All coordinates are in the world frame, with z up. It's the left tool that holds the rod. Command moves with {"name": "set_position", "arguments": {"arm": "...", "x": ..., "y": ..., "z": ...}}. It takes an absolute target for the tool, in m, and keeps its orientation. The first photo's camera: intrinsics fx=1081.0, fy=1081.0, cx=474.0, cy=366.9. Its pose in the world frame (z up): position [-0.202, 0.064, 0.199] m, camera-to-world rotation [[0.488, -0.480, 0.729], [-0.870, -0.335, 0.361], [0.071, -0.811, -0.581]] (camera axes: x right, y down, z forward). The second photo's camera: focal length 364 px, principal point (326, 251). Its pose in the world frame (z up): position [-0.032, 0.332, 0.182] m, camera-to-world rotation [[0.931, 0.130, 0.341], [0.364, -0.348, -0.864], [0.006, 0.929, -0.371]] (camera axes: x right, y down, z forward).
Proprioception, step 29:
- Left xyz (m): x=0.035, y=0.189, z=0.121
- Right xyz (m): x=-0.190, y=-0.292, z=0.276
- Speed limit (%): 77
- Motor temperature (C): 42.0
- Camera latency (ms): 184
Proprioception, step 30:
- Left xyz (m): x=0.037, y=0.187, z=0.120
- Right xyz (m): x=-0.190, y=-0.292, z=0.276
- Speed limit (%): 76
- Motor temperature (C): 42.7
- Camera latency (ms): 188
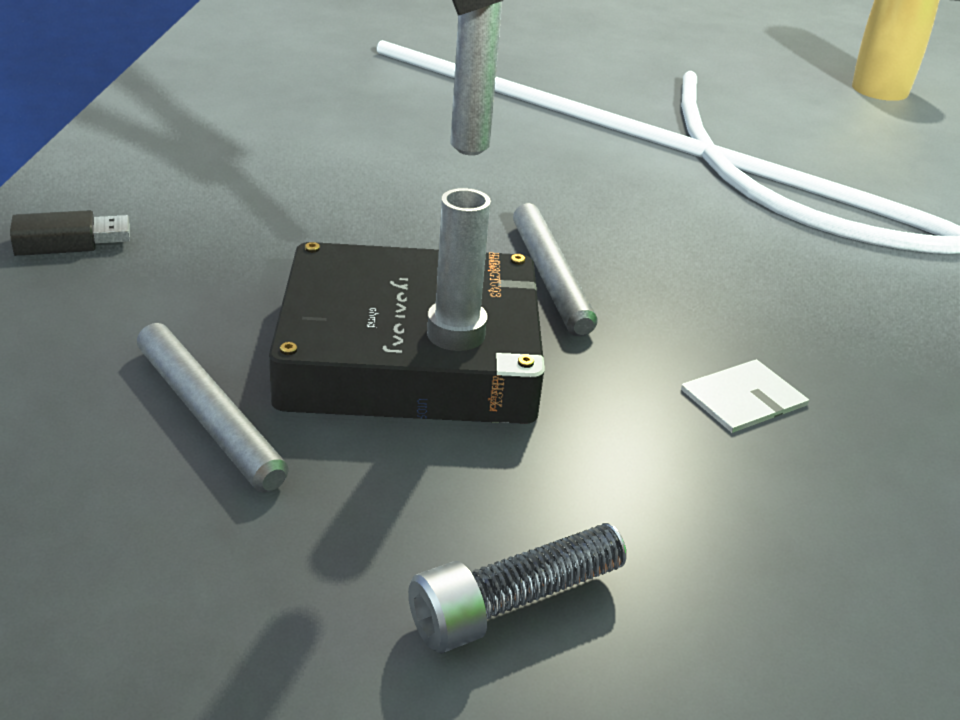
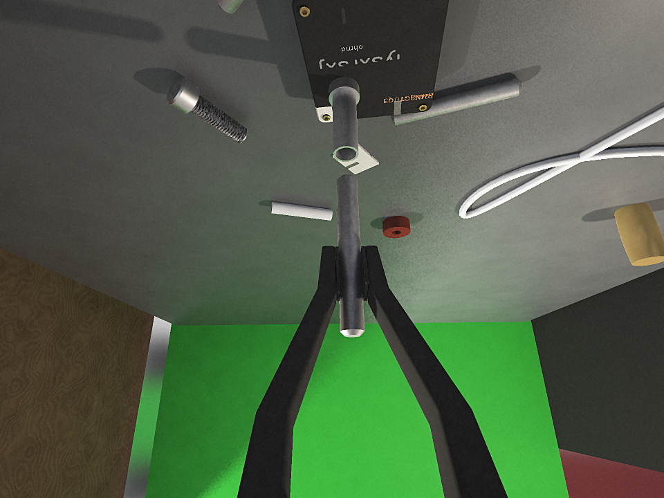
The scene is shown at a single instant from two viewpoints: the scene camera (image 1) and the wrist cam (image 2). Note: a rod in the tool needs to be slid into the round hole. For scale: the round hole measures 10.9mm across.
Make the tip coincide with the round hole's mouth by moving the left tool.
{"name": "set_position", "arguments": {"arm": "left", "x": 0.037, "y": 0.187, "z": 0.105}}
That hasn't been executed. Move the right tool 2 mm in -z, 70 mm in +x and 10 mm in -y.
{"name": "set_position", "arguments": {"arm": "right", "x": -0.120, "y": -0.302, "z": 0.274}}
